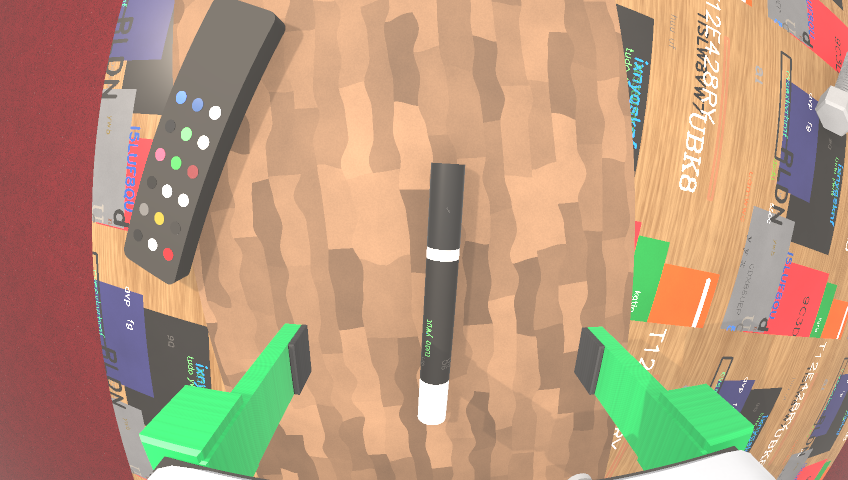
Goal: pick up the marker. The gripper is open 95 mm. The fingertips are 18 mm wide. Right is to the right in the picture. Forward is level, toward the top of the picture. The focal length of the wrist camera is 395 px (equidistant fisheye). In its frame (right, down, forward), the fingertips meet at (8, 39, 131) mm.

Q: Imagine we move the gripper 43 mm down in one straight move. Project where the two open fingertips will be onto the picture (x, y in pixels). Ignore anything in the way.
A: (334, 305) and (544, 308)

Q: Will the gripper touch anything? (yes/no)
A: no
